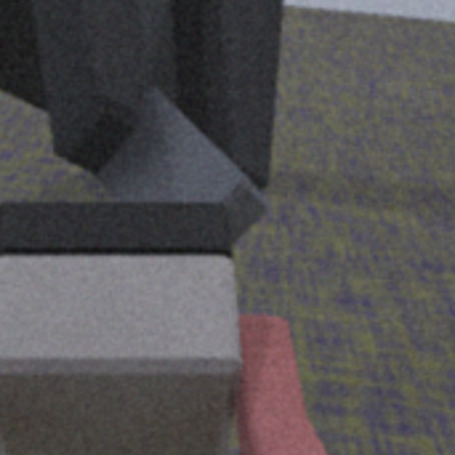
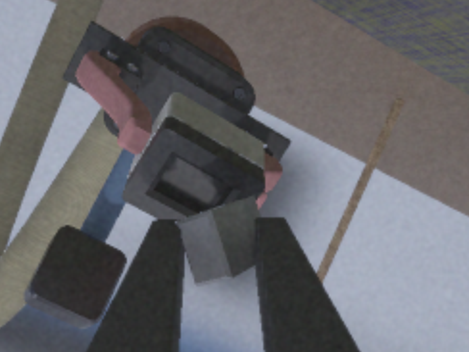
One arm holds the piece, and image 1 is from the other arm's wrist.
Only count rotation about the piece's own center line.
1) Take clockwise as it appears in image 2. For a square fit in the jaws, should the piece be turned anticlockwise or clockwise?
clockwise
